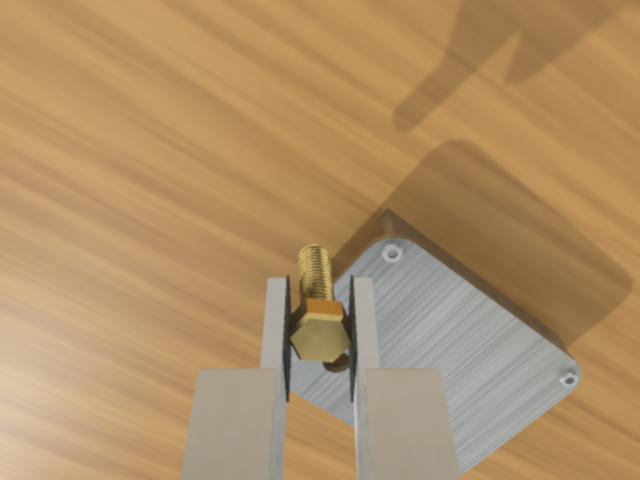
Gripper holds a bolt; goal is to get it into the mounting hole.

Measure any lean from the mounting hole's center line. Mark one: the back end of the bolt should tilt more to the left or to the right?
left
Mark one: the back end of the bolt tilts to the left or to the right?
right
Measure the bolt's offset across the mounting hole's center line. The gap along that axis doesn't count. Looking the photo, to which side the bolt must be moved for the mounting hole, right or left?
Right
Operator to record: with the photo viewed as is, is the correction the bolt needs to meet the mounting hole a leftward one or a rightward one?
Rightward
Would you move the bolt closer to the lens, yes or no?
No
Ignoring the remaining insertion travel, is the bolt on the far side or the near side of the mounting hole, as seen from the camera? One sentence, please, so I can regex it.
It is on the near side.
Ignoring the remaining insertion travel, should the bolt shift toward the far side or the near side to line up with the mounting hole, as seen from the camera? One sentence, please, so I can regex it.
It should shift toward the far side.
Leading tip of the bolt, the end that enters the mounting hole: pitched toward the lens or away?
Toward the lens
